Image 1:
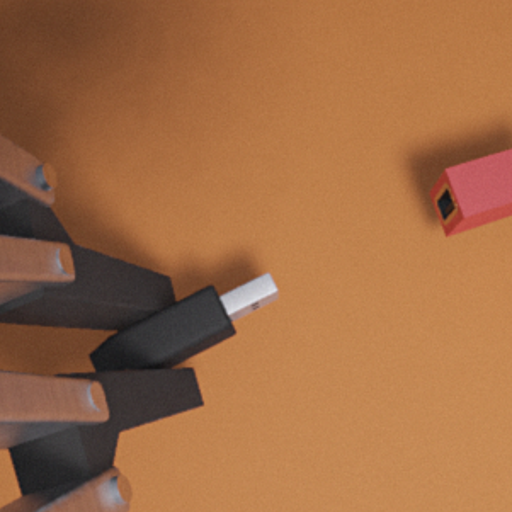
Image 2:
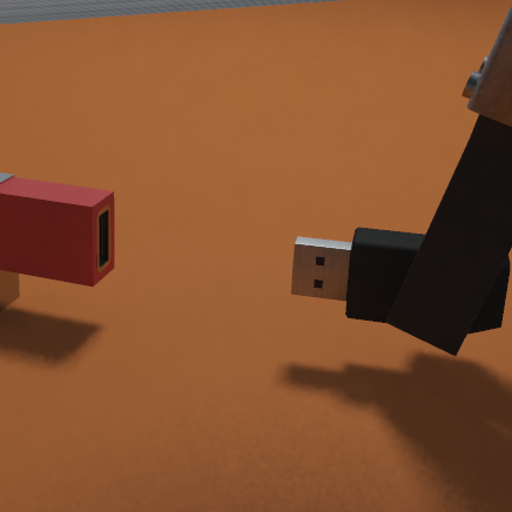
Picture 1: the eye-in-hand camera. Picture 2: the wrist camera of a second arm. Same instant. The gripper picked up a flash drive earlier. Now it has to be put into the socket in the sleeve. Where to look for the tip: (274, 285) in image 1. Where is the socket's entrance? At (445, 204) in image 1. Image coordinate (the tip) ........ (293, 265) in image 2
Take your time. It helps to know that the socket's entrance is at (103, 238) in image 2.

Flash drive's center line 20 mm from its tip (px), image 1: (193, 326)
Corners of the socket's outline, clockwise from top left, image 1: (447, 186), (455, 208), (444, 221), (436, 202)
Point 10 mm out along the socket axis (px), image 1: (405, 218)
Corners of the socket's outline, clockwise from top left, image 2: (98, 216), (108, 209), (108, 260), (99, 268)
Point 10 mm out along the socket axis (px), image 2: (144, 245)
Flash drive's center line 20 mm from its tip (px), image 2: (388, 276)
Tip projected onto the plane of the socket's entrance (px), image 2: (112, 236)
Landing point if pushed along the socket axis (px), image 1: (451, 224)
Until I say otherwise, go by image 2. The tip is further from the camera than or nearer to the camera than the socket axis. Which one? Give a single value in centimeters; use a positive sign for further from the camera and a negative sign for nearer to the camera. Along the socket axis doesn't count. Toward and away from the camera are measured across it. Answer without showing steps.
0.5
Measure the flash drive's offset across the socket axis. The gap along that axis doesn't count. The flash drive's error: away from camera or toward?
Away from the camera.
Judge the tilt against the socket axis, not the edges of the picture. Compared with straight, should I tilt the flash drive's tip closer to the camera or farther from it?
Farther from the camera.
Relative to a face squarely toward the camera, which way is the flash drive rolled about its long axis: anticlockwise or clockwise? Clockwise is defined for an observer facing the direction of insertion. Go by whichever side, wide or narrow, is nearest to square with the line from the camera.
Anticlockwise
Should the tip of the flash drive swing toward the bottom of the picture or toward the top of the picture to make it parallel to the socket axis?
Up
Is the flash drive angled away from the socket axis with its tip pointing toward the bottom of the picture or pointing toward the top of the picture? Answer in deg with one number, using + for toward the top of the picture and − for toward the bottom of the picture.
-2.3
